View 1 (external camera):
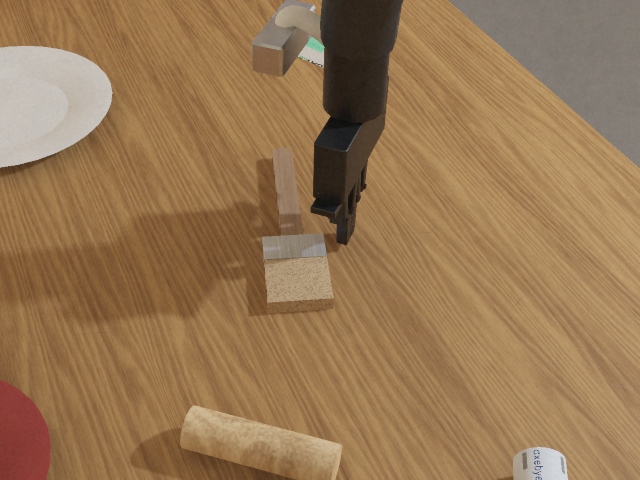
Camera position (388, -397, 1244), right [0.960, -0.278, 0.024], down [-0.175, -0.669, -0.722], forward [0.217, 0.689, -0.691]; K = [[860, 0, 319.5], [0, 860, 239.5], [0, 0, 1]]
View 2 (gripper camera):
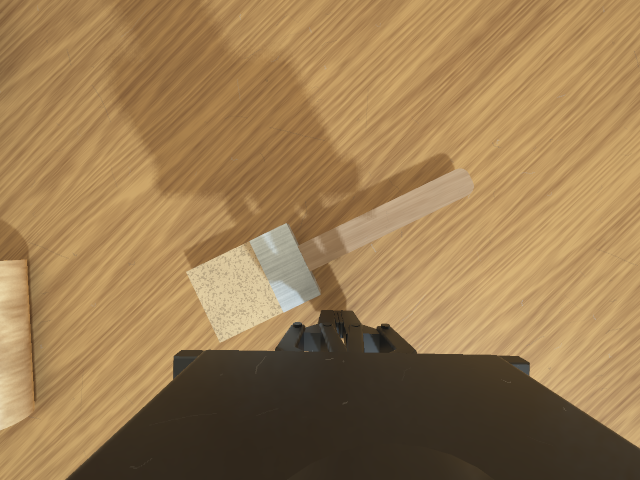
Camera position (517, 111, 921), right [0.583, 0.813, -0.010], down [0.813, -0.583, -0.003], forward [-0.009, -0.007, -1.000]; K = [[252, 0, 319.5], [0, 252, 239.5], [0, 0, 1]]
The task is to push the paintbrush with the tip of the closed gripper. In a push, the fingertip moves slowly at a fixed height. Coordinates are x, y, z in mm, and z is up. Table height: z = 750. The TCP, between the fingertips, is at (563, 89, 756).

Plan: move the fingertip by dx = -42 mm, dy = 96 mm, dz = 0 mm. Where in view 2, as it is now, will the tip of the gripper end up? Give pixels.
(418, 180)

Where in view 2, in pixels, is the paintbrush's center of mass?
(306, 256)

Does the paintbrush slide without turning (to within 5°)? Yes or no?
No

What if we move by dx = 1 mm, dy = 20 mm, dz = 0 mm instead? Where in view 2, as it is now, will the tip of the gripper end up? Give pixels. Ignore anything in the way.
(362, 301)
